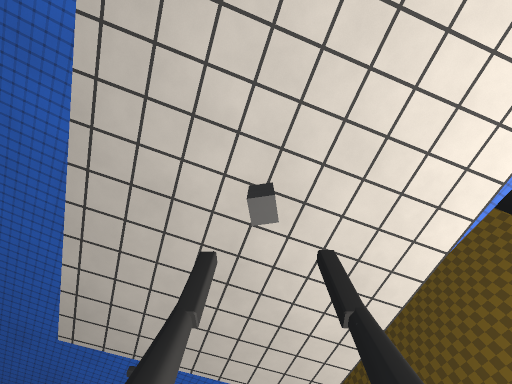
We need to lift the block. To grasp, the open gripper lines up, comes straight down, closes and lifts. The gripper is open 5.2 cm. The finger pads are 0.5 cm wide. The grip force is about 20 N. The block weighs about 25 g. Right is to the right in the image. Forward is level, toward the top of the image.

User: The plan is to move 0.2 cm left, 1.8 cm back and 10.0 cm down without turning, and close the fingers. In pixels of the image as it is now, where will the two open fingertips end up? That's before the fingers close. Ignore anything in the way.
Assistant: [235, 209] and [287, 208]

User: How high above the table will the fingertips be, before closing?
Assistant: 2.4 cm

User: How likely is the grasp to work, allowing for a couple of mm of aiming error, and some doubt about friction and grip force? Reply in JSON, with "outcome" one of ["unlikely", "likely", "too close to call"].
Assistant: {"outcome": "likely"}

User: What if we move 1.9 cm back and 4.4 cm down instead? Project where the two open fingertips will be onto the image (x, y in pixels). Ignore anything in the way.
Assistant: [230, 240] and [299, 239]

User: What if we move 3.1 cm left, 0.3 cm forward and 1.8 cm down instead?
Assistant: [171, 232] and [257, 231]
